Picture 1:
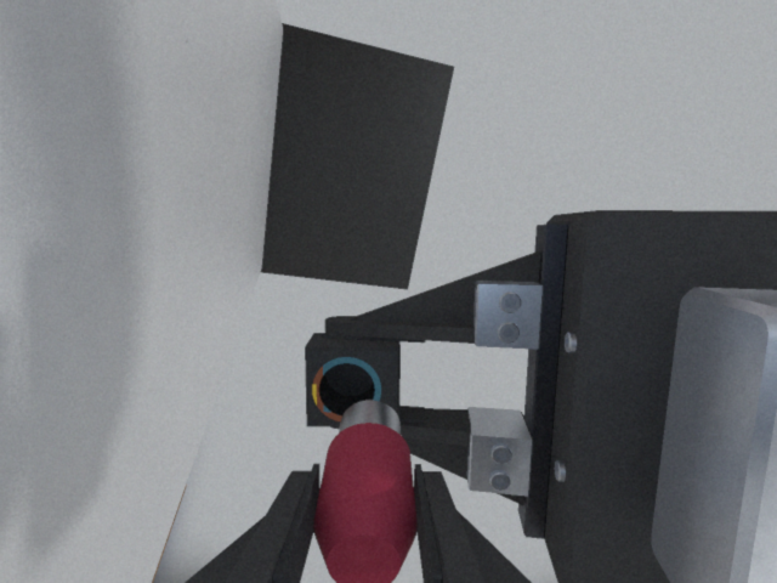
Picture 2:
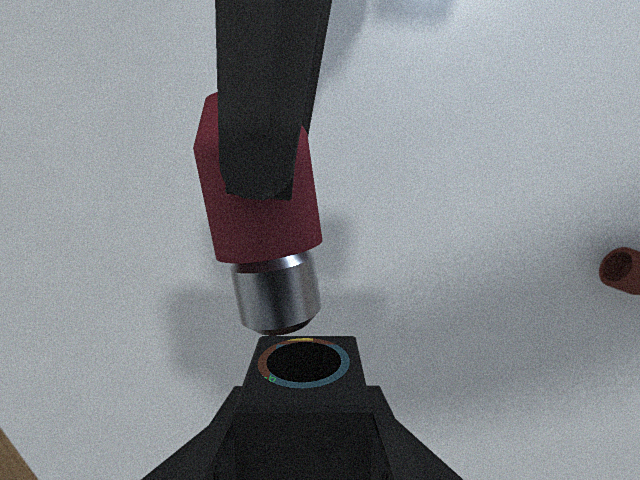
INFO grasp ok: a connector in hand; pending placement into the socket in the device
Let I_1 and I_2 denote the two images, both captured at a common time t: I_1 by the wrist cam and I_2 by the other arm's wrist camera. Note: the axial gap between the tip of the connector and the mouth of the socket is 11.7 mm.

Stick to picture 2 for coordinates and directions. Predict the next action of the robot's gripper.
Tilt the connector's back end 7.9 deg right, pivoting on its tip. Move the connector 3.9 mm right and 6.6 mm farther from the camera. Then push it straight in.

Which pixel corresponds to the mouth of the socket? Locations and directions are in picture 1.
(346, 390)

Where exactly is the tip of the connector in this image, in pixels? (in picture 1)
(370, 421)

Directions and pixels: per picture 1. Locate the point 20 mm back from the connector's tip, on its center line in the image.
(367, 479)

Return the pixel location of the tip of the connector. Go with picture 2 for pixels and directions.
(283, 322)

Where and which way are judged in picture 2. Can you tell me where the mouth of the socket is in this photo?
(304, 360)

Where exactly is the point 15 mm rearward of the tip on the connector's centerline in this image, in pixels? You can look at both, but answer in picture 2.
(269, 242)

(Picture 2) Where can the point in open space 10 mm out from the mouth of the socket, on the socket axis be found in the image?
(303, 315)

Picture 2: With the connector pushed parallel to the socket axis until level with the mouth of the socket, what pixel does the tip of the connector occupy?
(284, 379)

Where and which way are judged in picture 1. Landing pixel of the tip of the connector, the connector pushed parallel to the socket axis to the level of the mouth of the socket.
(371, 401)
